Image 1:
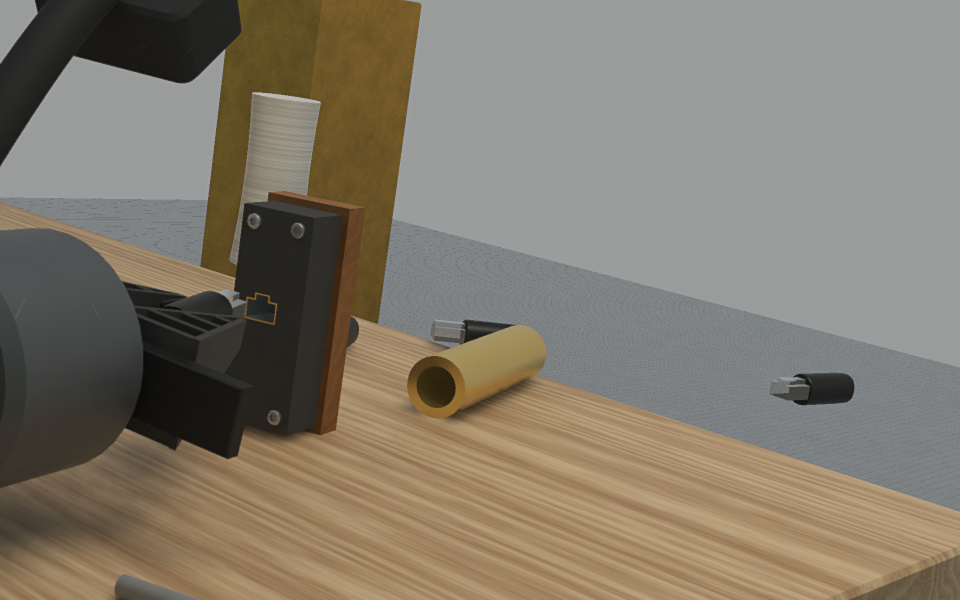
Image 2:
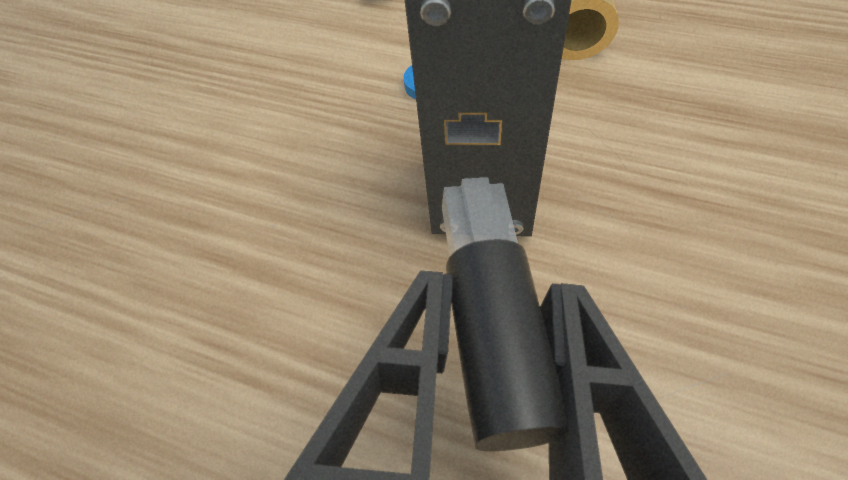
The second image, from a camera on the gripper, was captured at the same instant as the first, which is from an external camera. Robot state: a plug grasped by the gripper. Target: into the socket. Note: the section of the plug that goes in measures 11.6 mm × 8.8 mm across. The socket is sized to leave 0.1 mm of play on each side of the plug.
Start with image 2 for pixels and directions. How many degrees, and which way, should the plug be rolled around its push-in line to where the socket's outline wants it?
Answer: 7° counterclockwise.
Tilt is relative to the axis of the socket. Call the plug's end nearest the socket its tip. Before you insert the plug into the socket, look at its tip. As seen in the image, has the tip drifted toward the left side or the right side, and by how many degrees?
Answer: The left side, 11 degrees
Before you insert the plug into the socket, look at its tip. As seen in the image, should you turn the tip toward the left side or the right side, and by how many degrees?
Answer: The right side, 11 degrees
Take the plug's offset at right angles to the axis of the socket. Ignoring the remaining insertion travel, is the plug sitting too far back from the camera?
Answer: No.
